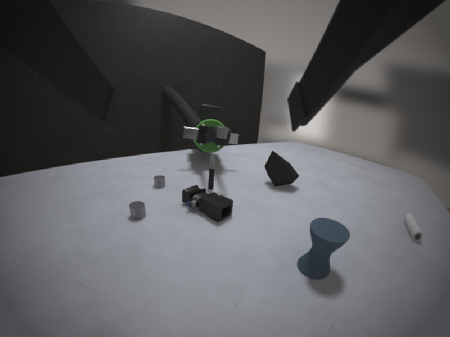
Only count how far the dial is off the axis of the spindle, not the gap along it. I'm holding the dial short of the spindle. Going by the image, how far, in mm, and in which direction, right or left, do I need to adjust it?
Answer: 9 mm, left
